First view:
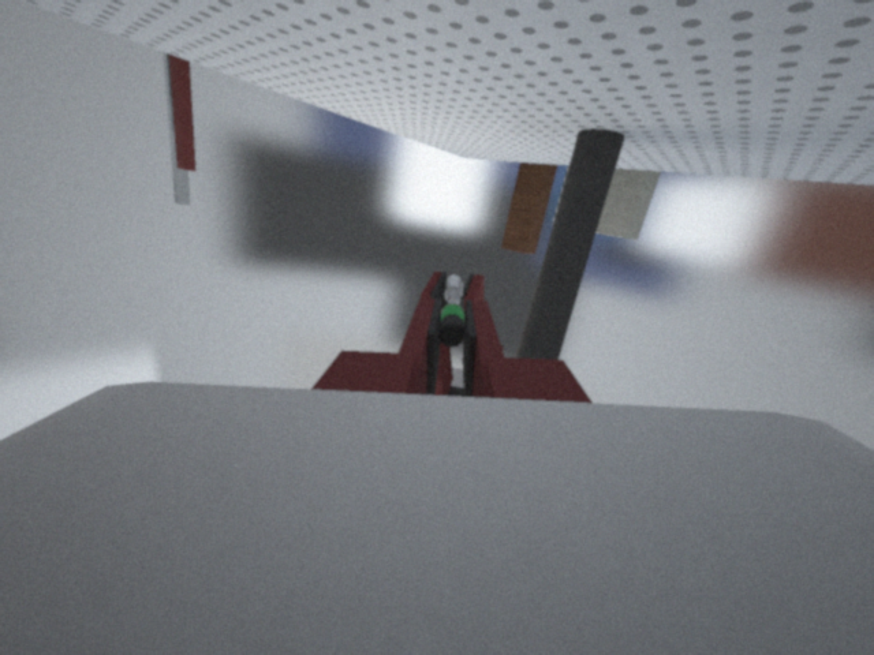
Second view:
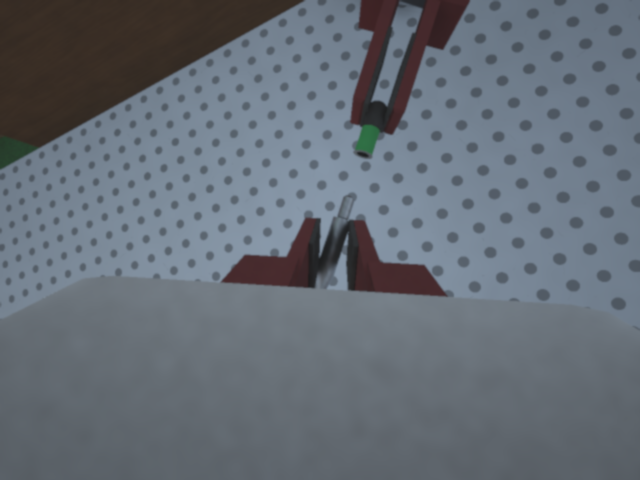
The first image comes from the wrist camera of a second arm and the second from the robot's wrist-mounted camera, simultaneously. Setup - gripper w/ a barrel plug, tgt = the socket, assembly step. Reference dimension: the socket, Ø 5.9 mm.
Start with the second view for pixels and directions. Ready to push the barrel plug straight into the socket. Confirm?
Yes. It's lined up and straight, so slide it straight in.

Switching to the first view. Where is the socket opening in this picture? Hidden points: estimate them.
(452, 314)

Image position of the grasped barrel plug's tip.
(453, 301)

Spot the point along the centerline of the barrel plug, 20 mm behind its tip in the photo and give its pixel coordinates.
(453, 290)

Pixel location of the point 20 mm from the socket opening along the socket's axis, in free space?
(453, 301)

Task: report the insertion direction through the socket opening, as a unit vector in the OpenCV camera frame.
[-0.05, 0.33, -0.94]

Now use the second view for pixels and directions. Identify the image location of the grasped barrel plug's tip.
(349, 196)

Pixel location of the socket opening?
(362, 154)

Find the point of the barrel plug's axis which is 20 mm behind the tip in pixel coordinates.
(336, 238)

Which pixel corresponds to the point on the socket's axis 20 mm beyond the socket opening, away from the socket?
(349, 196)

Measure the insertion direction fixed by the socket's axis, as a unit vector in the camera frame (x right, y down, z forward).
[0.31, -0.95, 0.00]

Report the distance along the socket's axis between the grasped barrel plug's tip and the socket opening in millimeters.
20 mm

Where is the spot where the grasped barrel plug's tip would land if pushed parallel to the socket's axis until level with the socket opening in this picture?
(363, 154)

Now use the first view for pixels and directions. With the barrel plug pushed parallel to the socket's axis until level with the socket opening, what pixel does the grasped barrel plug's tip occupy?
(453, 314)
